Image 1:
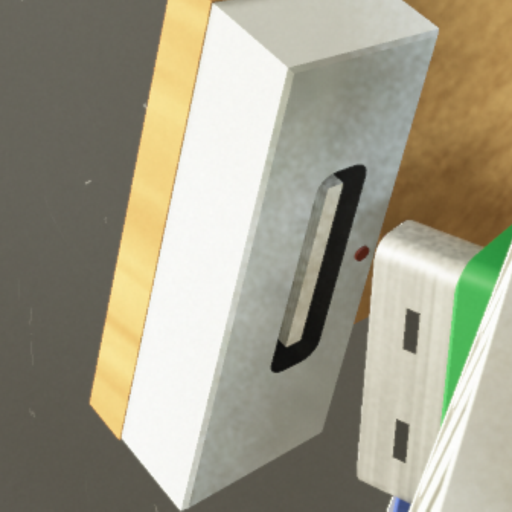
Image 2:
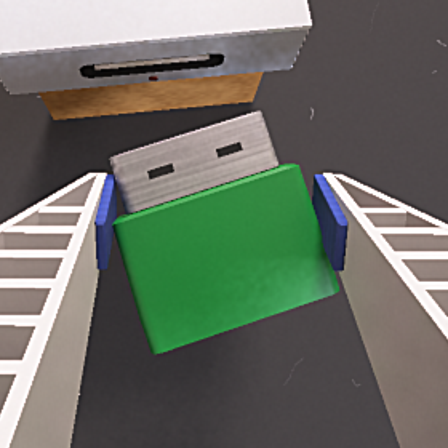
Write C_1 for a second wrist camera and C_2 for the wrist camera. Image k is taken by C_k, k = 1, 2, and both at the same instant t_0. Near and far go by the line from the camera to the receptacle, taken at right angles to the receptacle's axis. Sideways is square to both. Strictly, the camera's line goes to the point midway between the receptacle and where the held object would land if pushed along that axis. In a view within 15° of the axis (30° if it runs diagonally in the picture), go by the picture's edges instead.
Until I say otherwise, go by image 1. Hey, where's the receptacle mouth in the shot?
x=318, y=271

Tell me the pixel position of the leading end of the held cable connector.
x=384, y=351

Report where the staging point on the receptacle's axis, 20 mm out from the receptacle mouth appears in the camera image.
x=430, y=380

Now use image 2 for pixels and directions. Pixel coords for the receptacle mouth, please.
x=152, y=65

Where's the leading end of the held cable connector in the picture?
x=185, y=134

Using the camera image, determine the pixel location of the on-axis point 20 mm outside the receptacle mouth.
x=161, y=159

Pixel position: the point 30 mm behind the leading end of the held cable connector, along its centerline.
x=235, y=291

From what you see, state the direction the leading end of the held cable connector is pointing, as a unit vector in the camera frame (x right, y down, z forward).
[-0.30, -0.94, 0.13]

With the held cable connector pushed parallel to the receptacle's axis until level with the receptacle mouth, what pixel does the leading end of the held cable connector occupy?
x=176, y=52

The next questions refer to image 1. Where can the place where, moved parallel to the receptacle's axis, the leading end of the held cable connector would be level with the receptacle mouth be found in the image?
x=286, y=254

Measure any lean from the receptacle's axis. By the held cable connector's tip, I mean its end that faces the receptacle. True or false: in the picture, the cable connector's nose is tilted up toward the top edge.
False

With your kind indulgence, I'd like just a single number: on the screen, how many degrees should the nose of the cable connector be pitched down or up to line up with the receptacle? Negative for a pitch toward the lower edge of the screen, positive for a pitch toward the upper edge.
+18°

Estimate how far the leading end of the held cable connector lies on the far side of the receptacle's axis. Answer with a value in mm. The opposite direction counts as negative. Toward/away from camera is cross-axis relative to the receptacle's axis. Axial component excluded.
-7.3

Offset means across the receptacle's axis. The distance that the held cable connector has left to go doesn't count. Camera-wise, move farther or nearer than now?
Farther
